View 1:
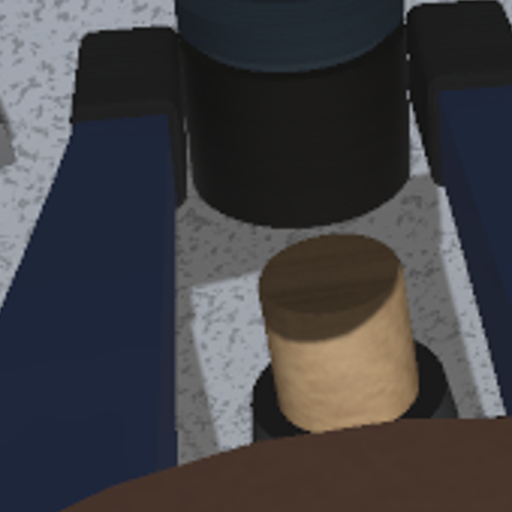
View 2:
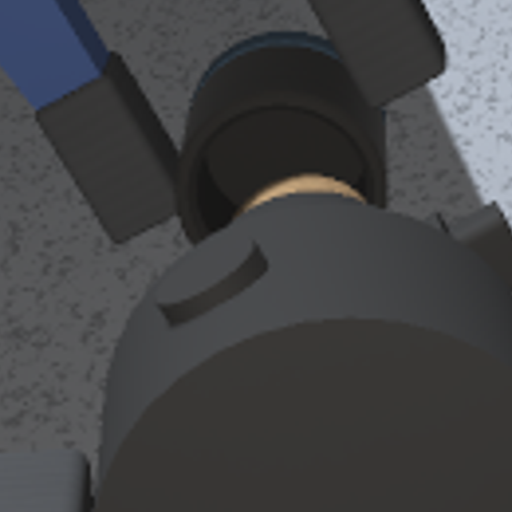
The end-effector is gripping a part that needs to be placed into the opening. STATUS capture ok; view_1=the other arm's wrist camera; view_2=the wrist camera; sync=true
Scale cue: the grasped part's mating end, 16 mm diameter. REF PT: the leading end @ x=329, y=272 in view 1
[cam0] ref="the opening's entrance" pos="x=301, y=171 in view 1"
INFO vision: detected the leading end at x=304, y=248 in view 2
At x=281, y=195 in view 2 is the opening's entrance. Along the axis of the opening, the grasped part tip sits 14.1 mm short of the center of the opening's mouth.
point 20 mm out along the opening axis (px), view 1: x=312, y=328
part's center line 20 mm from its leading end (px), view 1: x=353, y=418
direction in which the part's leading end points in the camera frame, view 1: [-0.15, -0.89, -0.42]
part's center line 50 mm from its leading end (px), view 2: x=332, y=450
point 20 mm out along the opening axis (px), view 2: x=274, y=266
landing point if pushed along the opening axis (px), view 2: x=307, y=199
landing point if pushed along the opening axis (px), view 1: x=321, y=160
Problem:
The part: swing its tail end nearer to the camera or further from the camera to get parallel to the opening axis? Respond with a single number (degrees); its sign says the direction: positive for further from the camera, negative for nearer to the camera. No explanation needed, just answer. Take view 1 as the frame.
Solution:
0
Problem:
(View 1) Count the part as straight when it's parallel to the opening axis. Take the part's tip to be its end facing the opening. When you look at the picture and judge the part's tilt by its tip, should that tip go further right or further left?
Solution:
The tip should go further right.
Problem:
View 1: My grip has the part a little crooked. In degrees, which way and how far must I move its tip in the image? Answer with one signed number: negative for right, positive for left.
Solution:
-5°
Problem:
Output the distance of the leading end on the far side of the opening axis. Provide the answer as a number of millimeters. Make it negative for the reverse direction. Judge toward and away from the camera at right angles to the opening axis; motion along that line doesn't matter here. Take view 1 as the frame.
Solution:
1.9
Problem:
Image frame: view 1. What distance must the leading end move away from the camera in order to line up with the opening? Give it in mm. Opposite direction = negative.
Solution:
-1.9
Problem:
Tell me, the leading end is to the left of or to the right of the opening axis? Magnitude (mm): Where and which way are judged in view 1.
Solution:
right, 2.2 mm
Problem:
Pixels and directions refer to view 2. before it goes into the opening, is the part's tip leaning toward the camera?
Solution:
no
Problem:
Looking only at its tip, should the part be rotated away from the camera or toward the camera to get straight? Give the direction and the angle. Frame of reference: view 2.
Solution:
Toward the camera, 3°
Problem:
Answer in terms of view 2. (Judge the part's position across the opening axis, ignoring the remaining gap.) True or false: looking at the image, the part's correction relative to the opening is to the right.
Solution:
False
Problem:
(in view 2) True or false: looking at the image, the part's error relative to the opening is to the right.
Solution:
True
